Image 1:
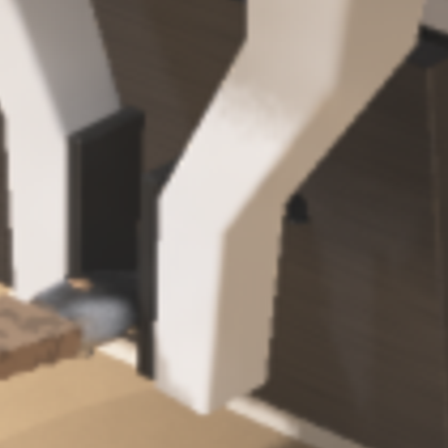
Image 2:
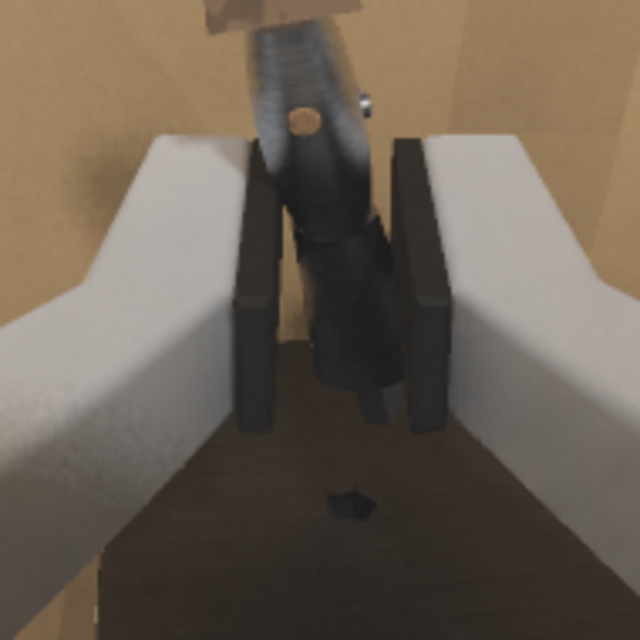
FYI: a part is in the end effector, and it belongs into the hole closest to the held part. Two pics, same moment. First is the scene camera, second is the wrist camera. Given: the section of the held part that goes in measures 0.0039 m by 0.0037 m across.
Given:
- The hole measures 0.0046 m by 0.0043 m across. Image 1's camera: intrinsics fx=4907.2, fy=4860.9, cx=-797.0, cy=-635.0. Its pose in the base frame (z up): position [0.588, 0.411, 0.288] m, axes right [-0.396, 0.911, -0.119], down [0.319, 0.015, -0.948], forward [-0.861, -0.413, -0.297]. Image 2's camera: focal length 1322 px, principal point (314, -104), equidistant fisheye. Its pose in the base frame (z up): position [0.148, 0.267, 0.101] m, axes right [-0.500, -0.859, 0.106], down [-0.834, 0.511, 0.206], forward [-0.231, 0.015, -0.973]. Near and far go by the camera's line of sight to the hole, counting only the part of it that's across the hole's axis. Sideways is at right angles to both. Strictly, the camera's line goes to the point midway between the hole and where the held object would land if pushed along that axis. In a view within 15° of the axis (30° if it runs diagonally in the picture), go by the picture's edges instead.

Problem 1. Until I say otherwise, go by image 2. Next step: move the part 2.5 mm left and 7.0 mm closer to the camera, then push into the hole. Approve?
Not yet. Tilt the part's back end 10° right and 19° farther from the camera, pivoting on its tip. Twist it 6° counterclockwise, as seen from its back end. Then make that move, and guide it straight in.
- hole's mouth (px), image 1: (294, 207)
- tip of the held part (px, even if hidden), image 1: (243, 264)
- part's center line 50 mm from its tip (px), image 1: (15, 332)
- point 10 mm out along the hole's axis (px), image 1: (235, 238)
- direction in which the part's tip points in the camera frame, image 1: [0.66, -0.01, 0.75]
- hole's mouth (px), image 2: (351, 504)
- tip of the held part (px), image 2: (382, 410)
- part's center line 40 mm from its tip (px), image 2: (297, 63)
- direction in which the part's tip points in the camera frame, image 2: [0.18, 0.85, 0.50]
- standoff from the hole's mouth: 5.3 mm
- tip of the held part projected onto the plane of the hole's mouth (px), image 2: (380, 458)
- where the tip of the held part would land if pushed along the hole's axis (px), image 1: (274, 247)
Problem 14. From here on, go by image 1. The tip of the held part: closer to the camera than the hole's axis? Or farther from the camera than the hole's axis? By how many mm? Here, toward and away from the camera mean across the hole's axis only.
farther, 6.8 mm
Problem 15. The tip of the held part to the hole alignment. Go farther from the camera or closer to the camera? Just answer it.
closer
